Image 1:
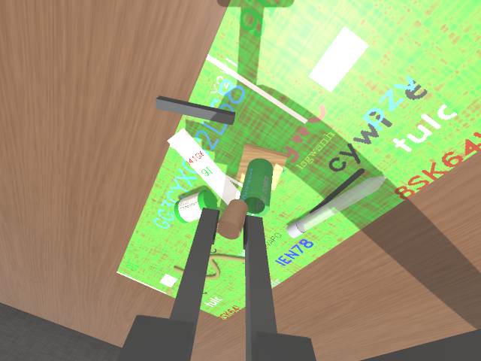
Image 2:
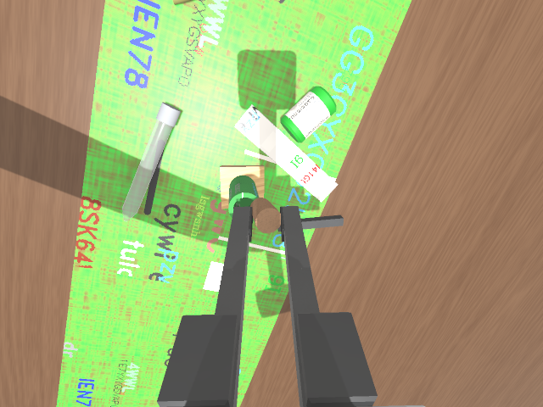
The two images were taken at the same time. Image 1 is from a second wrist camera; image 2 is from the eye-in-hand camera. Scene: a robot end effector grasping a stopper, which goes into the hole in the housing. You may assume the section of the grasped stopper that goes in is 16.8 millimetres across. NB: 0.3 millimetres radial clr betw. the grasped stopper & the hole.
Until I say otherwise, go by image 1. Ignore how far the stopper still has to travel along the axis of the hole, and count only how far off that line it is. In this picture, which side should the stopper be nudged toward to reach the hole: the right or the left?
It should be nudged toward the right.
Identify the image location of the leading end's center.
(238, 206)
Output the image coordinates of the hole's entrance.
(253, 205)
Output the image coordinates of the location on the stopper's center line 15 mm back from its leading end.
(232, 220)
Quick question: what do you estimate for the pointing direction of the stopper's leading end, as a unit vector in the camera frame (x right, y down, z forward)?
[0.29, -0.55, 0.79]
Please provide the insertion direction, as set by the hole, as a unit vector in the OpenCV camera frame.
[0.17, -0.58, 0.80]
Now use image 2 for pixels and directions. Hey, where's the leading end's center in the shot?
(260, 207)
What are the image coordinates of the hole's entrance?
(245, 208)
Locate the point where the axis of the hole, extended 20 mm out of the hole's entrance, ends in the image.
(246, 219)
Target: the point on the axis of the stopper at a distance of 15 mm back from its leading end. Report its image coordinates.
(265, 215)
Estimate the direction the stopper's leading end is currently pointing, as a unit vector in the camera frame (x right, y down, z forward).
[-0.26, -0.33, 0.91]
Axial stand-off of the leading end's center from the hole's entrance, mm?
3.7 mm
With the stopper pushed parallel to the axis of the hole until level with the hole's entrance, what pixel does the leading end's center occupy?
(259, 205)
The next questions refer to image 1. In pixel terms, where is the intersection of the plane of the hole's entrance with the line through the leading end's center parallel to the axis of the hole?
(239, 203)
